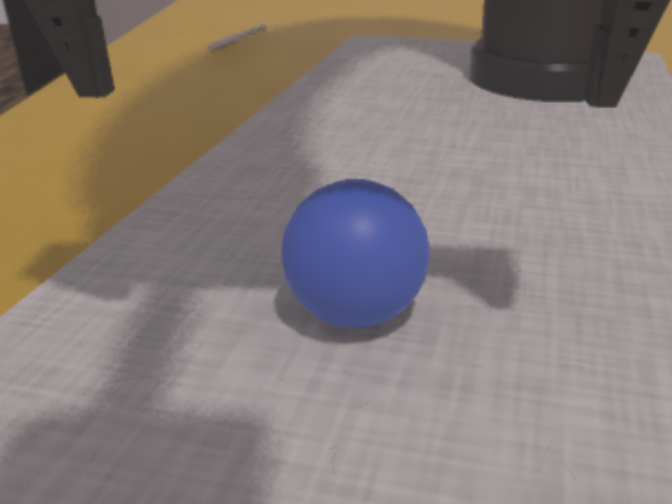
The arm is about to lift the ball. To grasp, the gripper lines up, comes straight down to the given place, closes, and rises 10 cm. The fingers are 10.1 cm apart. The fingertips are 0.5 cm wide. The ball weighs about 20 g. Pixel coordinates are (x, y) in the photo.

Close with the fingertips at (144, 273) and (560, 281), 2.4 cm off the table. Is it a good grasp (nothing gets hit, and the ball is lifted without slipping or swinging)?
No.
